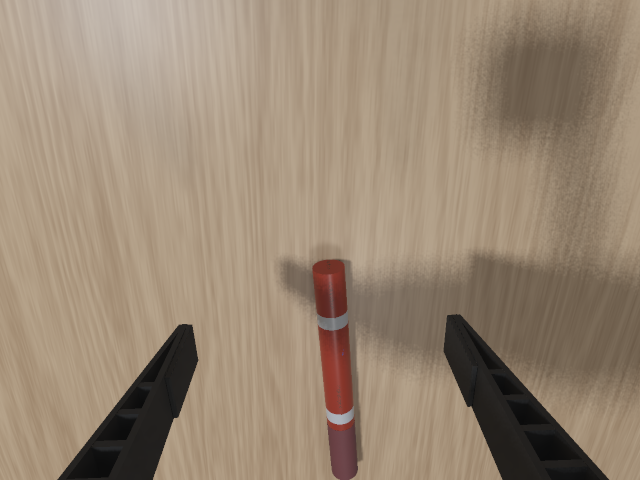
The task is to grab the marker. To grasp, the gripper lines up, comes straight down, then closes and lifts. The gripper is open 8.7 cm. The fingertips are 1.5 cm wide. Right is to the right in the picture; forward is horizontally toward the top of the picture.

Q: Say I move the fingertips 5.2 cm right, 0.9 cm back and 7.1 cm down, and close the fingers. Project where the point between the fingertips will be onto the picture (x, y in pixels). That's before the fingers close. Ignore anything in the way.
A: (420, 265)

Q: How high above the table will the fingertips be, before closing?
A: 0.4 cm

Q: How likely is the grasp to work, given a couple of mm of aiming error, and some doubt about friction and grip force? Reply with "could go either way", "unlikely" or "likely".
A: unlikely

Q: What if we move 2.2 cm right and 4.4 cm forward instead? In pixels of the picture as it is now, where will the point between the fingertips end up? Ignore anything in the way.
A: (390, 221)

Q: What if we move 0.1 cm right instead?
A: (323, 337)

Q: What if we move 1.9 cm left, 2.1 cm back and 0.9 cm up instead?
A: (265, 402)
